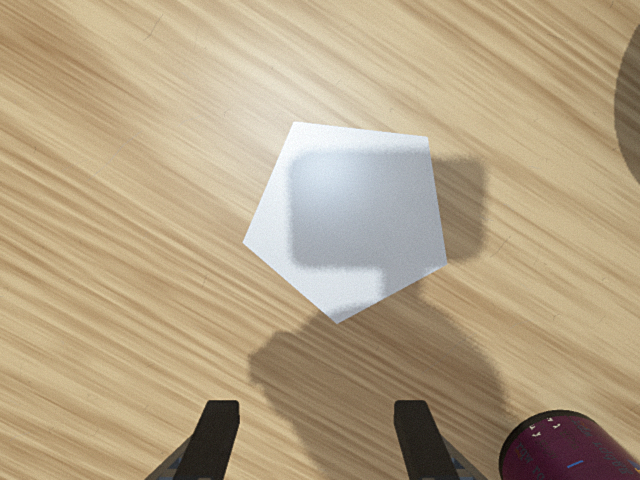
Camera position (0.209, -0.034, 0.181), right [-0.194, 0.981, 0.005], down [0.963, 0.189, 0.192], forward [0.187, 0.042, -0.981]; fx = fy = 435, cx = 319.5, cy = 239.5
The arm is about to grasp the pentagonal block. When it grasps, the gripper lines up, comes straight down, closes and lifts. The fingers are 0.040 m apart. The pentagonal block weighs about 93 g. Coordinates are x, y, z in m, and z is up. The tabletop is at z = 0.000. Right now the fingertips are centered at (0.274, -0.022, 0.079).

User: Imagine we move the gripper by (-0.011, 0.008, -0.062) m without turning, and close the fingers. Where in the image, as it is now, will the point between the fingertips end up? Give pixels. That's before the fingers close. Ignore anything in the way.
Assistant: (341, 299)

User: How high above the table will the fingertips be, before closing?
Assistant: 0.016 m

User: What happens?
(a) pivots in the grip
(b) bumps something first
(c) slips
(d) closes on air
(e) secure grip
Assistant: c

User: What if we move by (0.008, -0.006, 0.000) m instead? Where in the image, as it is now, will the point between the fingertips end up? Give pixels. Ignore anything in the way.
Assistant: (288, 435)

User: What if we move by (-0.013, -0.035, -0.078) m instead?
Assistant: (243, 265)
